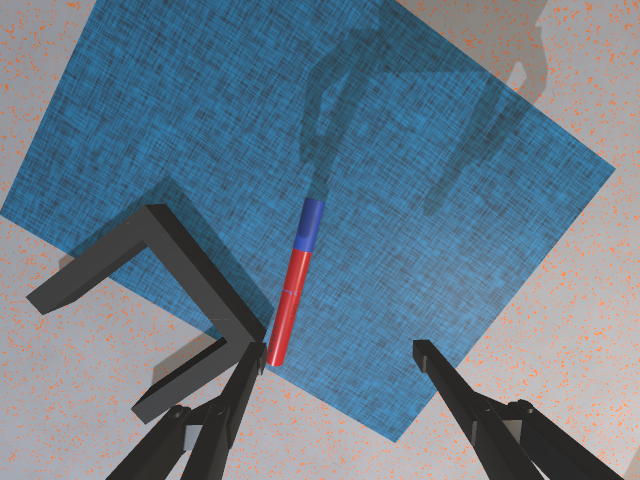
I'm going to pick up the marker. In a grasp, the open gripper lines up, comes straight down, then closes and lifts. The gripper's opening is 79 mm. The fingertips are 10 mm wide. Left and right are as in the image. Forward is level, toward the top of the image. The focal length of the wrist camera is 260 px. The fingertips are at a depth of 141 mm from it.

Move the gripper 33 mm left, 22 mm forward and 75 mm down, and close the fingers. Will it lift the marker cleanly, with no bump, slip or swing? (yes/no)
yes
